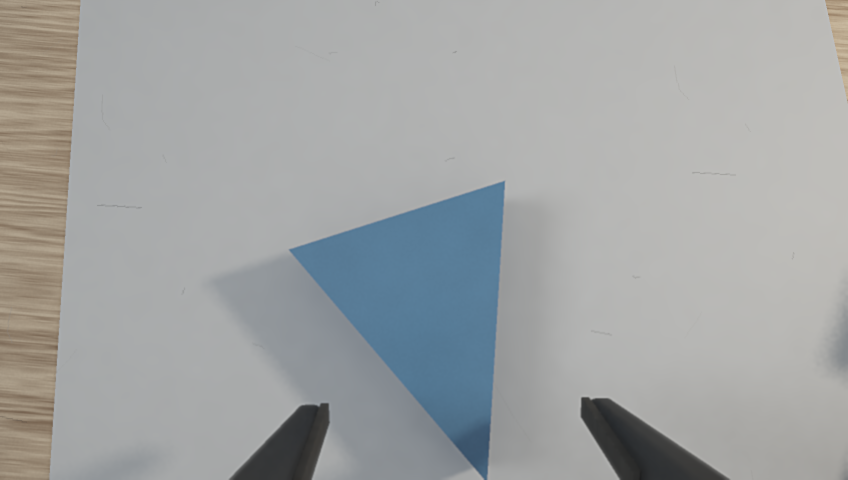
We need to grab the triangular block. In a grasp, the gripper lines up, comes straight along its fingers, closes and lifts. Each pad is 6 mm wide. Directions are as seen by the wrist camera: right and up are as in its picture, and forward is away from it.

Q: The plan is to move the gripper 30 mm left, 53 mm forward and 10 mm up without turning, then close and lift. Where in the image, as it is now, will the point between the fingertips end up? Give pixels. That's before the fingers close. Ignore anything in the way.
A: (369, 339)

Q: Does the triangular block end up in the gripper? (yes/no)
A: no
